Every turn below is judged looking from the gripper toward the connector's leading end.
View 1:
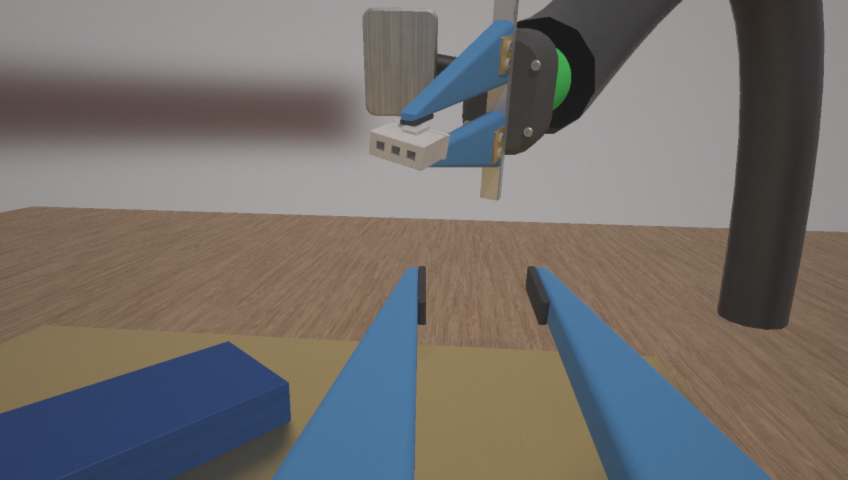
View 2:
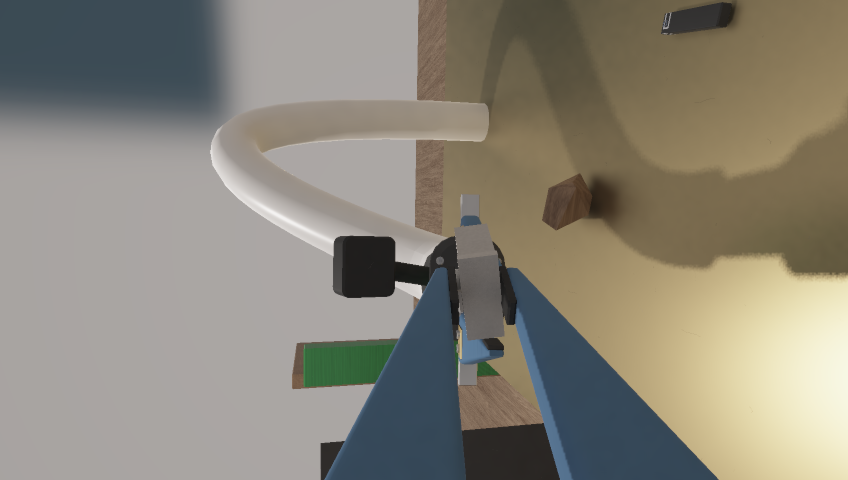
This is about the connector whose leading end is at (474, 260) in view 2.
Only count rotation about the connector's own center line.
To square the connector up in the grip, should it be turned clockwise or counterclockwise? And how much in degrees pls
8° clockwise
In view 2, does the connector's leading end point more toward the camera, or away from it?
Away
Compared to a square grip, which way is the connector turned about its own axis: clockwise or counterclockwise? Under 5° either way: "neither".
Counterclockwise
